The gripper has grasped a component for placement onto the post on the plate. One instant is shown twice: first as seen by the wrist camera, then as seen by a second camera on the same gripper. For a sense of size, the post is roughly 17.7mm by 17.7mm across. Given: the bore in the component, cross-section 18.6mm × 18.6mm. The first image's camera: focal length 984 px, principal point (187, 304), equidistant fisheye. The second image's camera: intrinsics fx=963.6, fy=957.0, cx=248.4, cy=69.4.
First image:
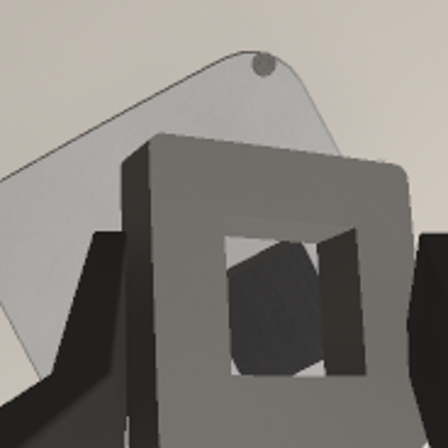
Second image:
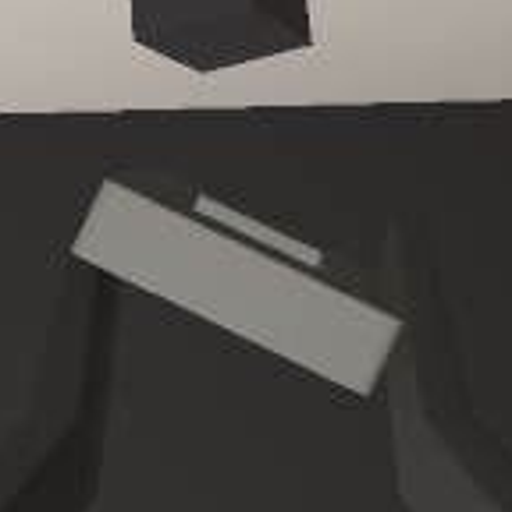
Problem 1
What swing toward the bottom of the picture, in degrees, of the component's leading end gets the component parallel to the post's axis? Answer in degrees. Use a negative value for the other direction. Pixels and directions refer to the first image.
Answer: -15
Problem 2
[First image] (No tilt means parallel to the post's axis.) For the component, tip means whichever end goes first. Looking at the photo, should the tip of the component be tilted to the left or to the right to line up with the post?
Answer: To the right.
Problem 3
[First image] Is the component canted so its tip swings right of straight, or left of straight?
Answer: Left
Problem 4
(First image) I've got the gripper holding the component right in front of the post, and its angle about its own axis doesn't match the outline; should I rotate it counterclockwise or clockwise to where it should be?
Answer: Rotate it 28° counterclockwise.
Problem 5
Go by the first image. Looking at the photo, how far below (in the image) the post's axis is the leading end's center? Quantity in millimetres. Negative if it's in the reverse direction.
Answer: -3.7
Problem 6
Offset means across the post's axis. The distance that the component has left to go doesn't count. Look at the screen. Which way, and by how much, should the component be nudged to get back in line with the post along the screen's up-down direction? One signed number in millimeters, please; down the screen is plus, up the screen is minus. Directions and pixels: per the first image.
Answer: +3.7 mm
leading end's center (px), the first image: (259, 310)
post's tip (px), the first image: (276, 319)
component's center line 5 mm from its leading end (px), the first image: (279, 303)
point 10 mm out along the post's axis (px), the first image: (276, 326)
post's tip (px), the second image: (225, 43)
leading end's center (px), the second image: (258, 231)
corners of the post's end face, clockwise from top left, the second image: (132, 40), (253, 6), (312, 45), (201, 73)
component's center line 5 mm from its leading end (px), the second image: (242, 266)
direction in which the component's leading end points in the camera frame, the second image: [0.43, -0.90, 0.04]
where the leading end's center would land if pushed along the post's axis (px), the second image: (241, 51)
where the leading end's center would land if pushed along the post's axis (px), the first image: (262, 294)
